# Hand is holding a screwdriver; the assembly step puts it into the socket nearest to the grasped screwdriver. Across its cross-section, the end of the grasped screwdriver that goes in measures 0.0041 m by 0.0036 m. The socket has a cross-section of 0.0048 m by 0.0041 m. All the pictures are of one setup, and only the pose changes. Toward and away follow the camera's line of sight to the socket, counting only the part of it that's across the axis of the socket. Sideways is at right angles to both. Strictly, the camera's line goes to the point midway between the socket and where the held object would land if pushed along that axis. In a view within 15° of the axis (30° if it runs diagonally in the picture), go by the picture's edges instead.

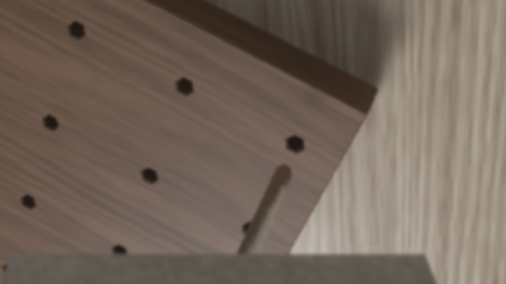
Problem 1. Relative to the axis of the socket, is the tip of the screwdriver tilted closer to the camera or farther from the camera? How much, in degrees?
6° farther
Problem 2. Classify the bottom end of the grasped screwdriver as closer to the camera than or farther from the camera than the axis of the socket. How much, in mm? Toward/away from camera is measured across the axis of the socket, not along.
0.9 mm farther
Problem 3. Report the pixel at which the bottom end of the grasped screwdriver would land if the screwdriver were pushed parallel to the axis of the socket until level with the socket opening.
(296, 148)

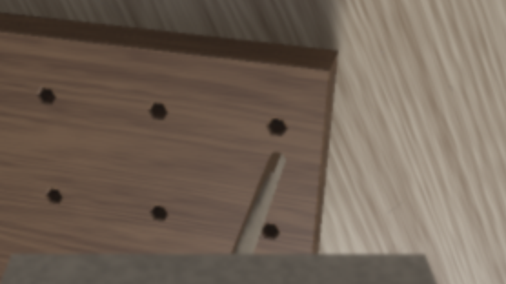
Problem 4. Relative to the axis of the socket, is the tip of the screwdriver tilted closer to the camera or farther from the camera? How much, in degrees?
2° closer
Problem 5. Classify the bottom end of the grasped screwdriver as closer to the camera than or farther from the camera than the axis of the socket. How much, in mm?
0.6 mm farther
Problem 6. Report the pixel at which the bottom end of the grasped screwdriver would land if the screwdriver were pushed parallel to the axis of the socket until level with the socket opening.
(288, 134)

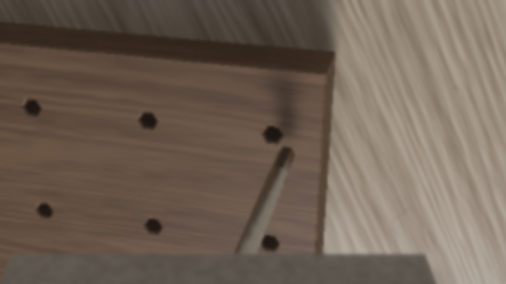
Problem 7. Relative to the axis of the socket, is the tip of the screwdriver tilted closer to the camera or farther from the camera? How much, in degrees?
2° closer
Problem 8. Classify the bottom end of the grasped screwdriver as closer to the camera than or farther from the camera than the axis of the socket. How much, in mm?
1.4 mm farther
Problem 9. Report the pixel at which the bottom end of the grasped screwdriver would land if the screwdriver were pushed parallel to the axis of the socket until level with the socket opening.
(288, 147)

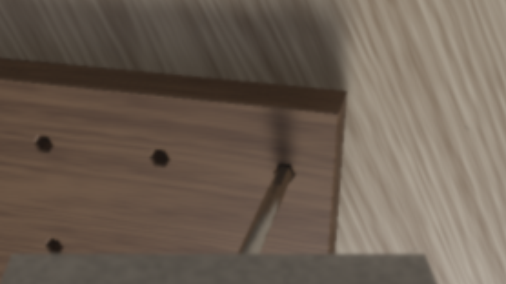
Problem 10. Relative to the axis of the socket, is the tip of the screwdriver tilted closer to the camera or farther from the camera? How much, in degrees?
0°
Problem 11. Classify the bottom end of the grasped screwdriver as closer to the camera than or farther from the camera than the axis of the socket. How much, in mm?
0.0 mm
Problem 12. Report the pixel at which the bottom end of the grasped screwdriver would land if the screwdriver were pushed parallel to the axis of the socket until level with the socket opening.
(284, 172)

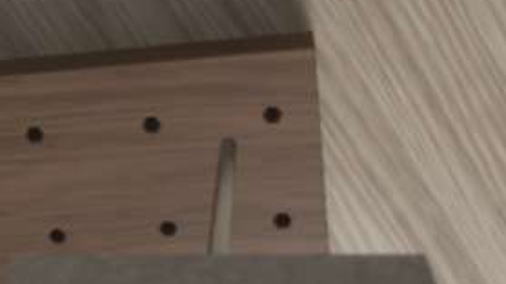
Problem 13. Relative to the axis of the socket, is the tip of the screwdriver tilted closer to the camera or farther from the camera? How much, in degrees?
6° closer
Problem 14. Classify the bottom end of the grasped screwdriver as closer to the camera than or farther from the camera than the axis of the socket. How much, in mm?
1.2 mm farther
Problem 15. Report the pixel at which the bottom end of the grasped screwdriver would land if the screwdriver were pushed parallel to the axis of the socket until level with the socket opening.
(232, 115)

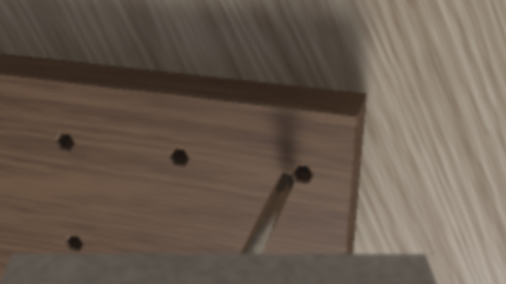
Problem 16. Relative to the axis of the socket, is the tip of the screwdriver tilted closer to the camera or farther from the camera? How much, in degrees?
2° farther
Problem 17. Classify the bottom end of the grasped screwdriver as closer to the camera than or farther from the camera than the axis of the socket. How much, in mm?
2.3 mm farther
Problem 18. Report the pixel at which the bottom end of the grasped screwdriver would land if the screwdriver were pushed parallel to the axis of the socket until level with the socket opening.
(288, 176)

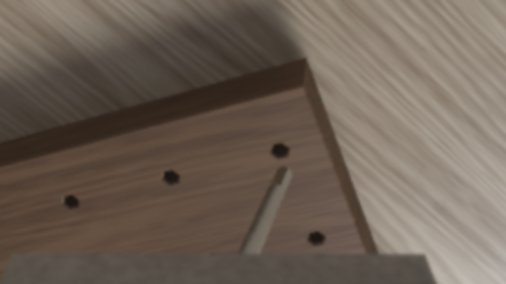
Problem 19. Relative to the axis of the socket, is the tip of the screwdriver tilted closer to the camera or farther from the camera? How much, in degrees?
9° farther
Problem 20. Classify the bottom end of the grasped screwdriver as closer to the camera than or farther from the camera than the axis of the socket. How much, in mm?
5.9 mm closer
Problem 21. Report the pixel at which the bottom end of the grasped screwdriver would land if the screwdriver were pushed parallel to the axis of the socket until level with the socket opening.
(289, 132)

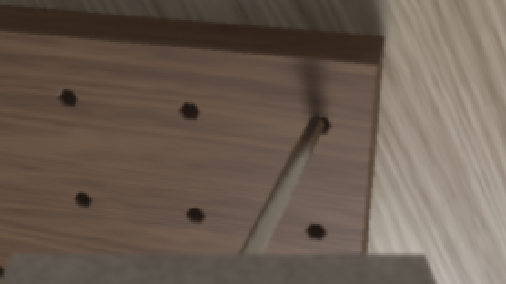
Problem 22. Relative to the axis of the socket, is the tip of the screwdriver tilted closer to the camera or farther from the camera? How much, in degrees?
6° closer
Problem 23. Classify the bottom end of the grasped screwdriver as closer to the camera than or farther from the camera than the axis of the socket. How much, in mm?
0.9 mm closer
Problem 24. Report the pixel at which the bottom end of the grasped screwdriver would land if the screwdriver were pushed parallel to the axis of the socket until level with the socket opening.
(317, 120)
